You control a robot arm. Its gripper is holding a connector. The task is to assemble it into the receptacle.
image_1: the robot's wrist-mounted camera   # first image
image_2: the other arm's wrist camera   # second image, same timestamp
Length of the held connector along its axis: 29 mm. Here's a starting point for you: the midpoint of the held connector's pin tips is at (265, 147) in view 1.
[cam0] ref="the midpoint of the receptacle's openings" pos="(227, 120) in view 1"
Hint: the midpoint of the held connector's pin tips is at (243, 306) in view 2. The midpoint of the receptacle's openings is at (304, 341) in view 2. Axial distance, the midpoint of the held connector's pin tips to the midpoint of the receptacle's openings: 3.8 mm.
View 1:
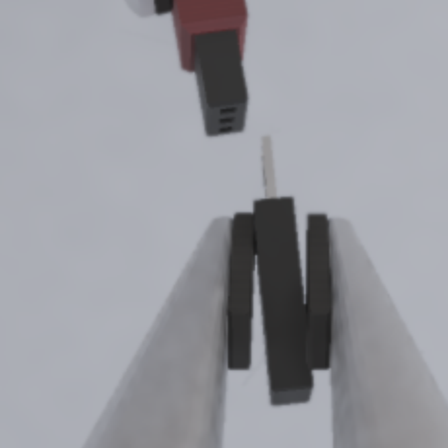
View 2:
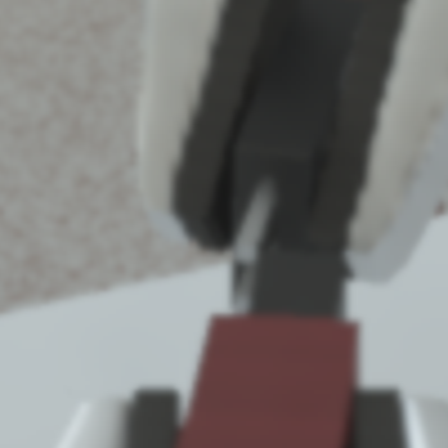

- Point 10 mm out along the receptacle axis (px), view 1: (241, 203)
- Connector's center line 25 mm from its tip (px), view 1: (288, 362)
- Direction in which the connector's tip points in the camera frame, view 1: [-0.12, -0.93, 0.33]
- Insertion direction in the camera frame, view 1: [-0.20, -0.94, 0.29]
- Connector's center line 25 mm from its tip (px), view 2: (321, 95)
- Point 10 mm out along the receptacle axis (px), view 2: (322, 251)
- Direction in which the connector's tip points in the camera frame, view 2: [-0.19, 0.48, -0.85]
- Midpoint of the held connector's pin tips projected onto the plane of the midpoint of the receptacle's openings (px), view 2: (234, 341)
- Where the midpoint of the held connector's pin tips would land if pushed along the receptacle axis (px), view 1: (260, 116)
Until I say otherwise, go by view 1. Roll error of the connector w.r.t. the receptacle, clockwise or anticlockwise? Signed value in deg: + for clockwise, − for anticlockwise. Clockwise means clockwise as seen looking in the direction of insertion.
-3
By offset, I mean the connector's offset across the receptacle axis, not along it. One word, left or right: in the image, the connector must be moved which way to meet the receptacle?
left
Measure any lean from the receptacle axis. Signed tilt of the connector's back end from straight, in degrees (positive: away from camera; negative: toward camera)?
-3°
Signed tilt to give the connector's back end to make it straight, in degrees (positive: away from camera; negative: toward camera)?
+3°
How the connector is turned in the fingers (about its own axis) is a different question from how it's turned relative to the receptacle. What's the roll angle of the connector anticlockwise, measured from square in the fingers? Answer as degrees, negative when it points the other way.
-1
